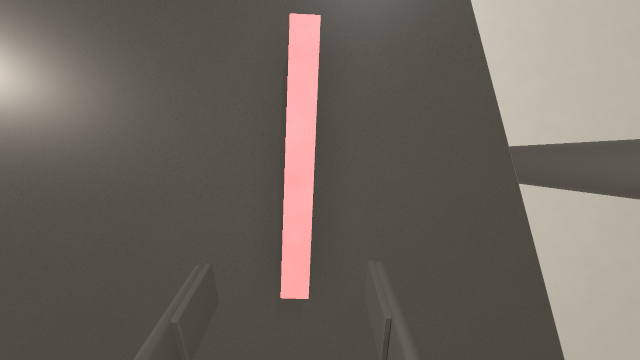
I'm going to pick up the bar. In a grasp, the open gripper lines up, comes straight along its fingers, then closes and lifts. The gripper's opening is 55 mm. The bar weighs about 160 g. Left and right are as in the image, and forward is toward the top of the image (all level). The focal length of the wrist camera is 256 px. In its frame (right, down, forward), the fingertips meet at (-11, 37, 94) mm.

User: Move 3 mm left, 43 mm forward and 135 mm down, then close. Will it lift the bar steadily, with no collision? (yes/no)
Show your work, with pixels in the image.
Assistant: Open fingertips: (271, 160) and (334, 159)
Their height above the table: 18 mm
Way in: clear.
The fingers overlap it by 16 mm from their tips.
Width at the pads: 24 mm
Once gripped, the pads press on it head-on.
Weight: about 160 g
Center of mass: (300, 162)
The pads can hold that.
Answer: yes

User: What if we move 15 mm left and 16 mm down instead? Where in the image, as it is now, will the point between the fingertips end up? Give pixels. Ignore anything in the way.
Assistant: (260, 263)

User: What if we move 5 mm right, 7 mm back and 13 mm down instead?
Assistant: (306, 281)

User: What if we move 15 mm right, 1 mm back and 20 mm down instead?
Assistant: (328, 262)

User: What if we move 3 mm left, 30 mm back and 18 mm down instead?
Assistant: (289, 327)

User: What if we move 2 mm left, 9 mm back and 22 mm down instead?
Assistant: (290, 276)

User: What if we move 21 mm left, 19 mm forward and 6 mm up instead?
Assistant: (228, 236)

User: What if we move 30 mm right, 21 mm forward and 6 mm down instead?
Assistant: (369, 219)

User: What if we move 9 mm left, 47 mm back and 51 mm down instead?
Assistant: (285, 317)
